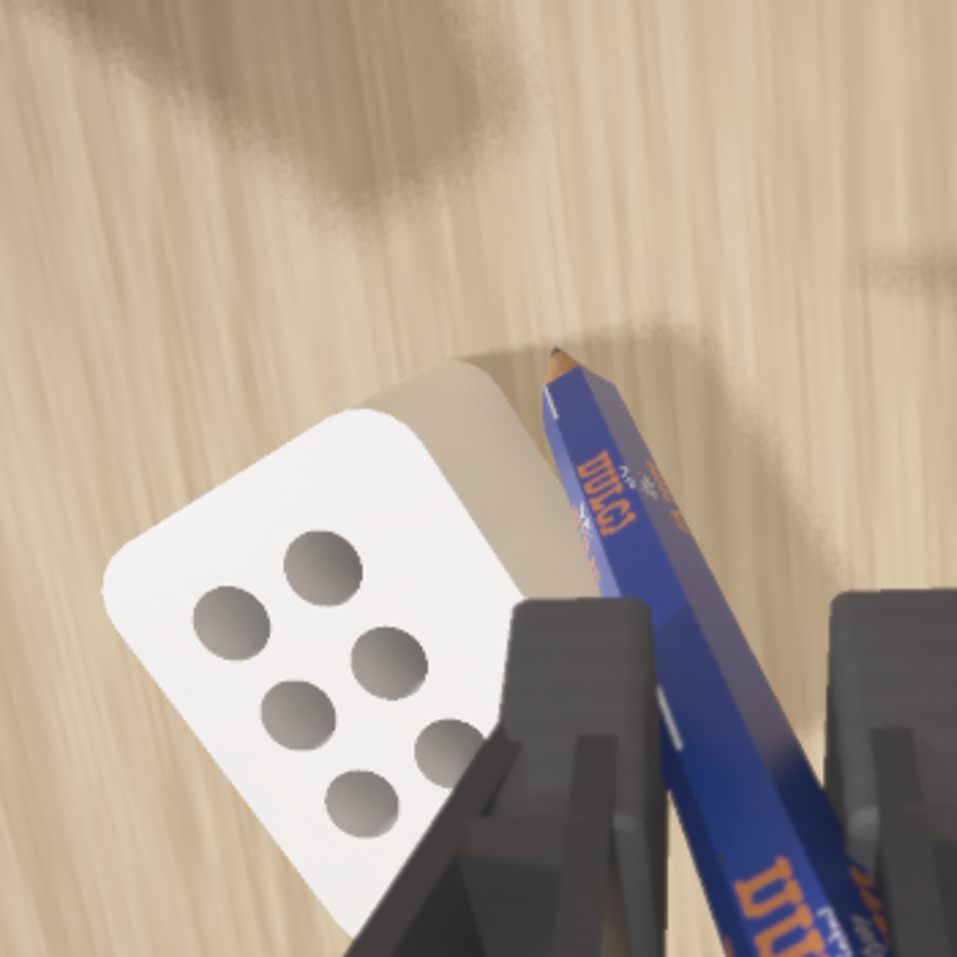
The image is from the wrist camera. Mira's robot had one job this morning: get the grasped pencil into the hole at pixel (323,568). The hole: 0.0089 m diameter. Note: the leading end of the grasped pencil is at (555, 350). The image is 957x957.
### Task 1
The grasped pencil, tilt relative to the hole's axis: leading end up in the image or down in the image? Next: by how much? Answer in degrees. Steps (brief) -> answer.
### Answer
Leading end at (555, 350)
50 mm back along its center line: (636, 540)
If it were straight, that would be at (446, 432)
The difference has a component of 113.4 px down in the image
At about 13.62 px/mm, that's 113.4 / 13.62 = 8.3 mm
Its rear end leans asin(8.3 / 50) = 10° that way, so its leading end points up in the image
Answer: 10° up

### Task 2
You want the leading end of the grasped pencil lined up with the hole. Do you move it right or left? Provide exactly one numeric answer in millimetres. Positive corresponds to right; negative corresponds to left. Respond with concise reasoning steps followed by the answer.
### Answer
Leading end at (555, 350), hole at (323, 568)
Gap along the axis ≈ 1.6 mm
Pushed straight in, it lands at (558, 348)
Its miss has a component of 249.6 px right
Scale that way ≈ 9.16 px/mm
Offset = 249.6 / 9.16 = 27.2 mm
Answer: -27.2

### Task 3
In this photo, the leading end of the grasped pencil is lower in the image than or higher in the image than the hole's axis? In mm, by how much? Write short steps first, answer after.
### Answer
Leading end at (555, 350), hole at (323, 568)
Gap along the axis ≈ 1.6 mm
Pushed straight in, it lands at (558, 348)
Its miss has a component of 222.1 px up in the image
Scale that way ≈ 9.17 px/mm
Offset = 222.1 / 9.17 = 24.2 mm
Answer: 24.2 mm higher

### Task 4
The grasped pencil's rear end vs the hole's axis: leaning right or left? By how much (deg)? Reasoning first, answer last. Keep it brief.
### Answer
Leading end at (555, 350)
50 mm back along its center line: (636, 540)
If it were straight, that would be at (446, 432)
The difference has a component of 179.6 px right
At about 13.73 px/mm, that's 179.6 / 13.73 = 13.1 mm
Its rear end leans asin(13.1 / 50) = 15° that way, so its leading end points left
Answer: 15° right

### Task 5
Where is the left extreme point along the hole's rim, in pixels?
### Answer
(283, 568)

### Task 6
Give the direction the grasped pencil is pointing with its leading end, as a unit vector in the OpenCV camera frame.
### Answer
[-0.23, -0.47, 0.86]

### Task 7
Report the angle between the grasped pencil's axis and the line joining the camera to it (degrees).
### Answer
17

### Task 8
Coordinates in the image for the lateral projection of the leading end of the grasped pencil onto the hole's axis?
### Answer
(318, 572)
